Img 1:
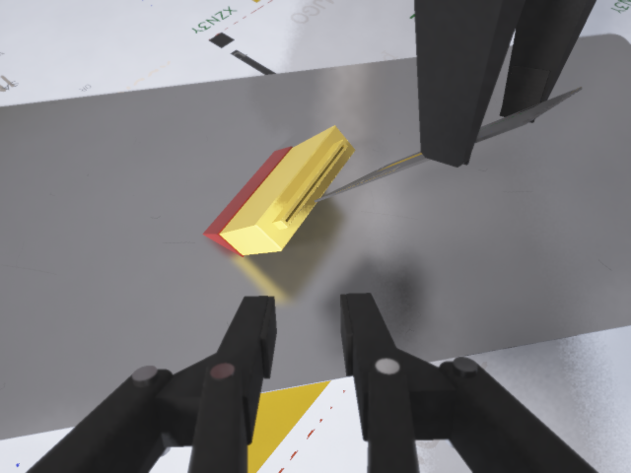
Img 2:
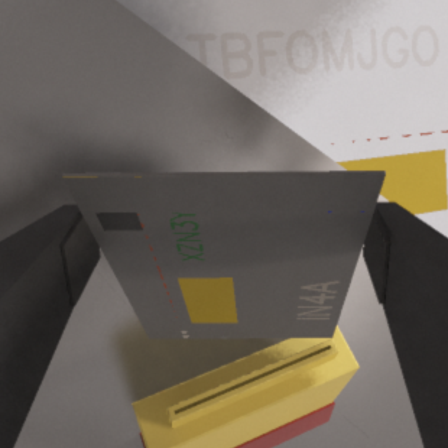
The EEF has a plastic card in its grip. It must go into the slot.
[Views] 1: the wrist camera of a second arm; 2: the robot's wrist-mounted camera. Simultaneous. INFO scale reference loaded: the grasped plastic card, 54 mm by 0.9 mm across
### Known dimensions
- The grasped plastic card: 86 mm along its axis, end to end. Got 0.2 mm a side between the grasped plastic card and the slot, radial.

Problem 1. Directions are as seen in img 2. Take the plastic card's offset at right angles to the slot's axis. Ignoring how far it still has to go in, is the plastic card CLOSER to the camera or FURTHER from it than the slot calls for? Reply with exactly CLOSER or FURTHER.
FURTHER

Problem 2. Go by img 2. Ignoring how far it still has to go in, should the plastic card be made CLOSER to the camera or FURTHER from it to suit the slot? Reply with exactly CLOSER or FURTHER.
CLOSER

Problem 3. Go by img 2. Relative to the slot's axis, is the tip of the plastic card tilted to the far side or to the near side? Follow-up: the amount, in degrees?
far side, 4°

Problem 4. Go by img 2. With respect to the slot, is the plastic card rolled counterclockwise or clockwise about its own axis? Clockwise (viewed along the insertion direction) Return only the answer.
clockwise

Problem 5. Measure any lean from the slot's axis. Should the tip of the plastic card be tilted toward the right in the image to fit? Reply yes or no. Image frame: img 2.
no

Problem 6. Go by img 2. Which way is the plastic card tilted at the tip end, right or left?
Right

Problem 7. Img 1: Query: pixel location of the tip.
(354, 181)

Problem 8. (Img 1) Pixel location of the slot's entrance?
(316, 181)

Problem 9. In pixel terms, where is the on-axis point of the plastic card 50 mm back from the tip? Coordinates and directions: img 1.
(449, 144)

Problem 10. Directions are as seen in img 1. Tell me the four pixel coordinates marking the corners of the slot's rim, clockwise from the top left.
(342, 145), (343, 147), (288, 220), (286, 218)

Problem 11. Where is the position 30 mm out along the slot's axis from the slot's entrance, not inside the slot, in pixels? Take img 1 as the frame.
(356, 166)

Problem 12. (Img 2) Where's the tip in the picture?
(240, 337)

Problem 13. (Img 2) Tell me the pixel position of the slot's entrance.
(256, 378)

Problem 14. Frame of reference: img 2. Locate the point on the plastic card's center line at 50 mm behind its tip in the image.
(233, 265)

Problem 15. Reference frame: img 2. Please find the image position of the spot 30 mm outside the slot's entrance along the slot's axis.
(266, 345)

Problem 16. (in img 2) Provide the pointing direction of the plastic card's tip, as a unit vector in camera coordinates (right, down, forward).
[0.02, 0.52, 0.85]

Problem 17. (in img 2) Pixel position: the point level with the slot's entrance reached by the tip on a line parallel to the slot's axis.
(236, 357)

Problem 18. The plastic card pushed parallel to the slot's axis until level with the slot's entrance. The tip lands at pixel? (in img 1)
(331, 189)
